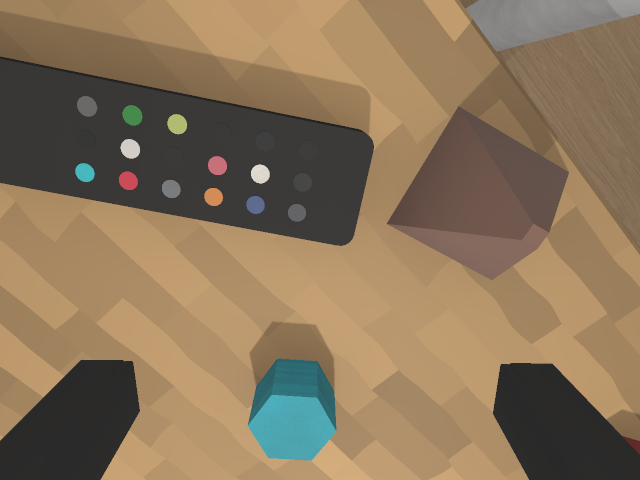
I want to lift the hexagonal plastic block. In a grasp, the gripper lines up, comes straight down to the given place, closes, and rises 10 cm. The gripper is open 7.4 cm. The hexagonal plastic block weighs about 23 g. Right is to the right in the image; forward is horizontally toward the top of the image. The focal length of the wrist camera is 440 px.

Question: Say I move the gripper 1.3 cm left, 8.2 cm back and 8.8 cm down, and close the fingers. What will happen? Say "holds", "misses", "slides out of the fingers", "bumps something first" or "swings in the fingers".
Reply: holds

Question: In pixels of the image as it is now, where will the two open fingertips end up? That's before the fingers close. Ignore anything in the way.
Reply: (207, 419) and (370, 421)

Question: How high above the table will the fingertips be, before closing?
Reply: 1.6 cm

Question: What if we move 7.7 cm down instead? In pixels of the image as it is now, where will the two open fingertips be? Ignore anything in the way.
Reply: (218, 257) and (417, 259)

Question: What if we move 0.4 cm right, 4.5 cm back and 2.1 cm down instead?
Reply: (202, 473) and (462, 475)
